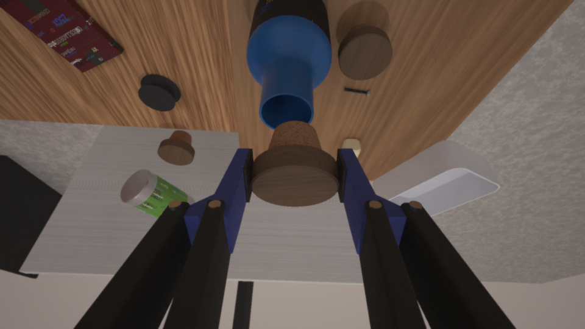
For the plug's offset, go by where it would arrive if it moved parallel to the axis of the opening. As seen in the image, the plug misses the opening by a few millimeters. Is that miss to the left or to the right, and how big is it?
To the right, 6.0 mm
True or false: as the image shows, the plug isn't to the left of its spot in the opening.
True
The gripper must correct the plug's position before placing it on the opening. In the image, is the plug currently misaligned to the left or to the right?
To the right
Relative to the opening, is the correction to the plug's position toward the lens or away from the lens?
Away from the lens
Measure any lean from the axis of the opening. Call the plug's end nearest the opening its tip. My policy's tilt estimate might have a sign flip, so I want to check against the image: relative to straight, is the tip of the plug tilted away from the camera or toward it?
The tip is tilted toward the camera.
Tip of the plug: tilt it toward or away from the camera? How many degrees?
Away, 3°
